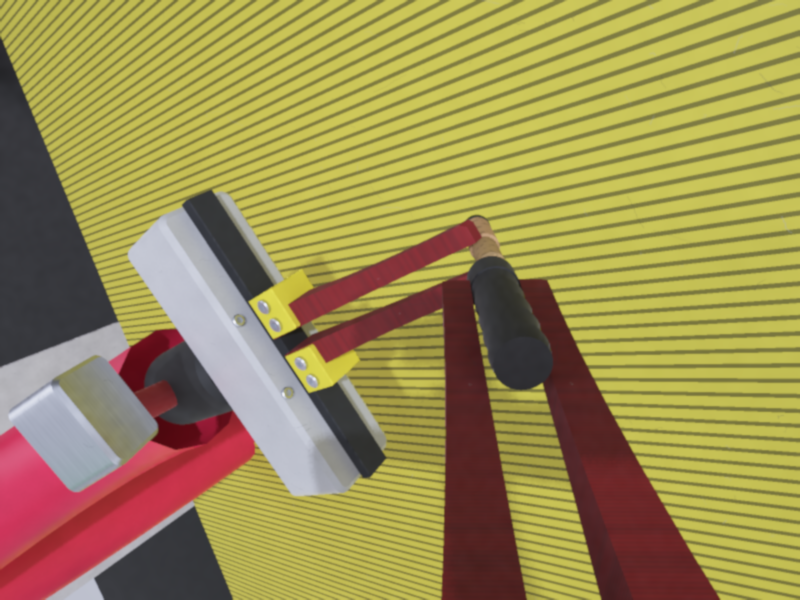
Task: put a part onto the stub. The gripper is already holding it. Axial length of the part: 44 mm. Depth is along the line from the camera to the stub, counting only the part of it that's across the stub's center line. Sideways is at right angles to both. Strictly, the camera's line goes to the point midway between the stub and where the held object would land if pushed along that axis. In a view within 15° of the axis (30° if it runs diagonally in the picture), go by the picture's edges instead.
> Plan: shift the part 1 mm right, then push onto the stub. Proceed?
Yes. It's already straight, so go ahead.
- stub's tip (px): [492, 265]
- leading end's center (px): [490, 278]
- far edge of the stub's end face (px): [496, 277]
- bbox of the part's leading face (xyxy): [466, 255, 514, 301]
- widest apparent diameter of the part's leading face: 49 px
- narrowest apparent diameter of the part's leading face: 45 px
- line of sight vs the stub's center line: 18°
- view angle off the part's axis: 20°
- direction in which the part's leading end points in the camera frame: [0.03, -0.35, 0.94]
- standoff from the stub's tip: 10 mm
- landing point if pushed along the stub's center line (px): [485, 266]
